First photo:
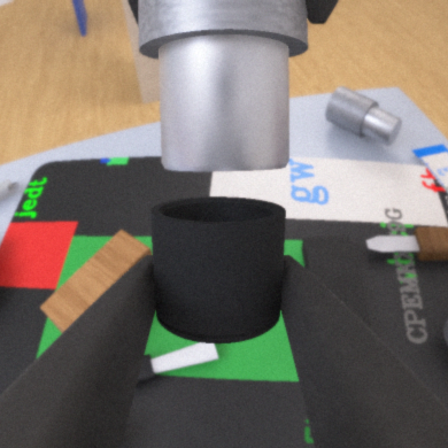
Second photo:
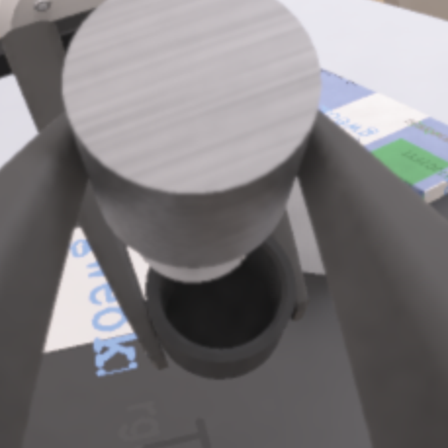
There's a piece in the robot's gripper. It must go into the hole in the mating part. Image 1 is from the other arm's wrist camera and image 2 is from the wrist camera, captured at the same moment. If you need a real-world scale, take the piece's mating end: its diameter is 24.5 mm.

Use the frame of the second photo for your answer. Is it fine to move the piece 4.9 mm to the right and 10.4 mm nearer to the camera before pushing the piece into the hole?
Yes. It's already straight, so go ahead.
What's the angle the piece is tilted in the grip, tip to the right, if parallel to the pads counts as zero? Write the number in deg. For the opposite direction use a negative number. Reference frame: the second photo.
0
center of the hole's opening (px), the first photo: (218, 208)
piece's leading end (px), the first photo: (225, 166)
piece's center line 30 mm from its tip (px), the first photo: (222, 15)
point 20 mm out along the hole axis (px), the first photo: (218, 118)
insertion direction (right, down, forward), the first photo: [0.00, 0.93, 0.36]
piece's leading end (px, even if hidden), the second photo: (193, 221)
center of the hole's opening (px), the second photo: (220, 287)
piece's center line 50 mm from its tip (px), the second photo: (192, 88)
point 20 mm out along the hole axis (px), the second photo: (221, 257)
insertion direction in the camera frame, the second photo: [0.00, 0.46, 0.89]
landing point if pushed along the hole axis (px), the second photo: (194, 239)
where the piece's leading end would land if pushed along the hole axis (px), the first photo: (225, 219)
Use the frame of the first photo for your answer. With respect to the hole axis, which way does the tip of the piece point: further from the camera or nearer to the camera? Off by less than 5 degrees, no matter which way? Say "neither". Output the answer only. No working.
neither
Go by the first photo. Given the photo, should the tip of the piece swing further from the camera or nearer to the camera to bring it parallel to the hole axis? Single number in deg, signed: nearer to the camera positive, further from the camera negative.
-1
